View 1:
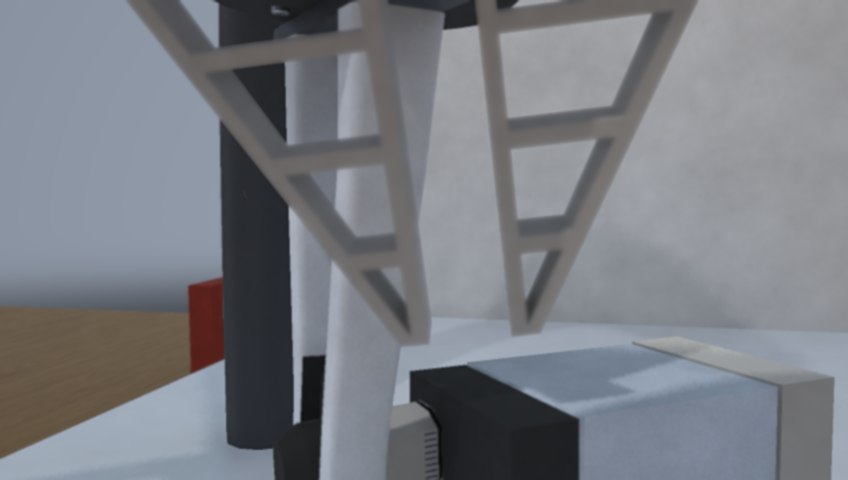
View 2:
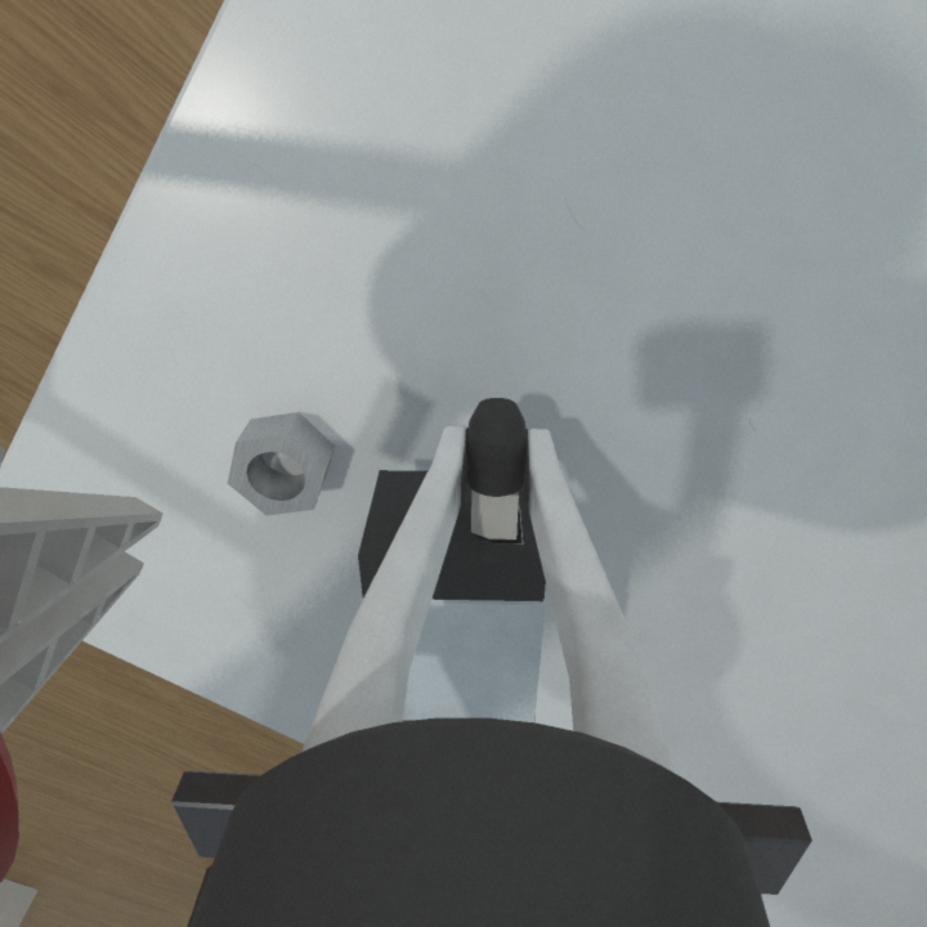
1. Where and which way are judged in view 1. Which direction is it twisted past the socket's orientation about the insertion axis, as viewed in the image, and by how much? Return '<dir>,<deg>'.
clockwise,2
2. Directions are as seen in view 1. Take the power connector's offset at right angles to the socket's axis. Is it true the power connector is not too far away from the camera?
Yes
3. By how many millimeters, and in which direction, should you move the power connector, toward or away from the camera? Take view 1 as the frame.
1.5 mm away from the camera
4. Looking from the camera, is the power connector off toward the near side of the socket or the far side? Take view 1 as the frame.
Near side
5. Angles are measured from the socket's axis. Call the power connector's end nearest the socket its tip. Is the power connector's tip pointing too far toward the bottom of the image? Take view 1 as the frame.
No
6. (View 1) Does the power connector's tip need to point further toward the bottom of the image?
Yes
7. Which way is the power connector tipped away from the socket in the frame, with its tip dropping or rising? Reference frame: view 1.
rising
